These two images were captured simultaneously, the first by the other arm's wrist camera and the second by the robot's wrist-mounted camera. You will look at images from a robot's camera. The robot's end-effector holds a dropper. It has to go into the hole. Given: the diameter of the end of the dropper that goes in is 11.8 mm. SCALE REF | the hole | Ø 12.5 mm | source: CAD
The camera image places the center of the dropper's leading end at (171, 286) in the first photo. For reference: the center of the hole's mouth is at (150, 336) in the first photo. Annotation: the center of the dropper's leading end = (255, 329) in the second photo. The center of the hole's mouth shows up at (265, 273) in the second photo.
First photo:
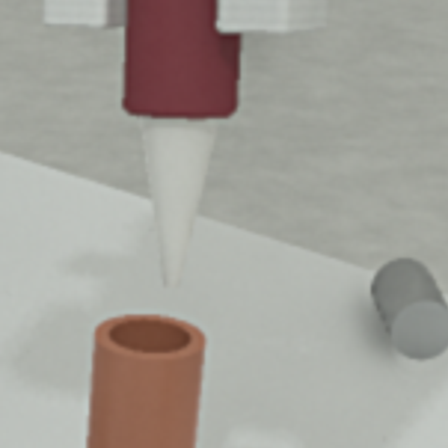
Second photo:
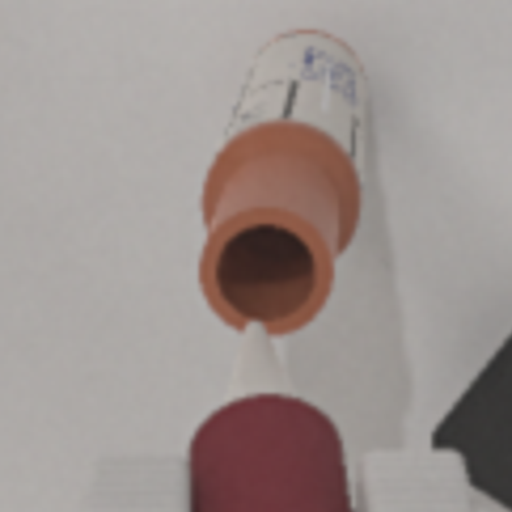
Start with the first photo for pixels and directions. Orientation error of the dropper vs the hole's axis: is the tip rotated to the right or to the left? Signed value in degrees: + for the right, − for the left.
+2

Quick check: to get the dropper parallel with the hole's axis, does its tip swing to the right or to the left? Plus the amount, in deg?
Left, 2°
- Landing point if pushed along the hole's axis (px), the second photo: (258, 311)
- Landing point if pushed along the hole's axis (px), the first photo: (167, 326)
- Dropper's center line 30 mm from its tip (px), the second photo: (267, 477)
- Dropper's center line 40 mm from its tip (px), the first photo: (184, 16)
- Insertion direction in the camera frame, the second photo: [0.13, -0.47, 0.87]
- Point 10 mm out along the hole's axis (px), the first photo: (155, 274)
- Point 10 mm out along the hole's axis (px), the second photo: (260, 299)
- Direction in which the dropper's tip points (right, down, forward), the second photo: [0.00, -0.64, 0.77]

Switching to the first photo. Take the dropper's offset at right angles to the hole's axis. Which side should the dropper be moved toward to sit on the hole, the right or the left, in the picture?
left

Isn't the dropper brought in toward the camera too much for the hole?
No

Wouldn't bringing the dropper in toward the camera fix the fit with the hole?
Yes

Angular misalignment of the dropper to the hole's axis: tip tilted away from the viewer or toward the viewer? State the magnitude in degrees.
Toward, 14°
